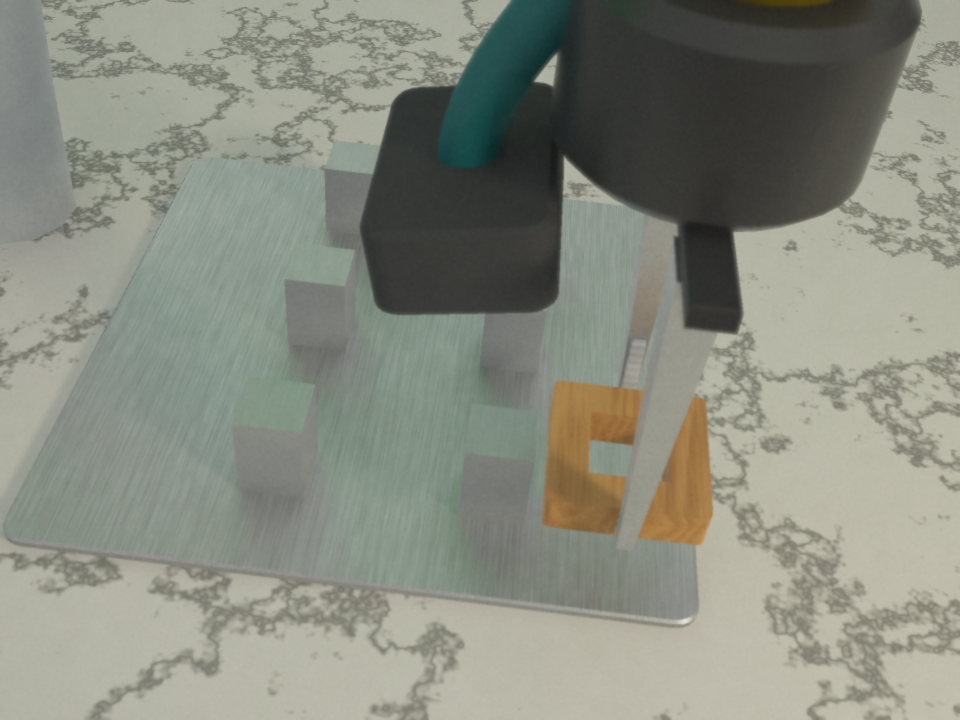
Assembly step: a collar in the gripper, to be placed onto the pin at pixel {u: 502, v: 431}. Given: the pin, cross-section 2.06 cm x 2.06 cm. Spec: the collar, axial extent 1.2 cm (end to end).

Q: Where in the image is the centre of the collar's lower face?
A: x=622, y=473
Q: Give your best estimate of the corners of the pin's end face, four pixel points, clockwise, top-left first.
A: x=471, y=403, x=538, y=411, x=534, y=461, x=464, y=452
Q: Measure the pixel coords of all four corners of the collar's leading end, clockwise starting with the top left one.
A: x=549, y=407, x=697, y=425, x=703, y=546, x=541, y=526
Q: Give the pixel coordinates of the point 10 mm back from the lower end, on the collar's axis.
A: x=628, y=451
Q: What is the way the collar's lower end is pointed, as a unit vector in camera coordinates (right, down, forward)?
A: [-0.07, 0.70, 0.71]
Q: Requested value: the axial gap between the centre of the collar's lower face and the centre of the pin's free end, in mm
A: 4.1 mm
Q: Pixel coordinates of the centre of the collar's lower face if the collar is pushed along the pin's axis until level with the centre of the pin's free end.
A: x=620, y=483
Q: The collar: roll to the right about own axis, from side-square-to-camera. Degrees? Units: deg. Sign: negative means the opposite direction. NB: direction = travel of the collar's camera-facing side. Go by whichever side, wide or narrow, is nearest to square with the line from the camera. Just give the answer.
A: 11
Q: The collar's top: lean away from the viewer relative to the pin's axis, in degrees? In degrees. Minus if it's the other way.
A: -2
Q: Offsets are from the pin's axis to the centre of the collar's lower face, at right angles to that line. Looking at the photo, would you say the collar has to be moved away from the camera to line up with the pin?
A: Yes
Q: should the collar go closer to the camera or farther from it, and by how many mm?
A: farther from the camera, 11.2 mm
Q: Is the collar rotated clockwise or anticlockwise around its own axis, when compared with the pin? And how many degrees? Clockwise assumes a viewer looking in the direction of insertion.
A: 0 deg
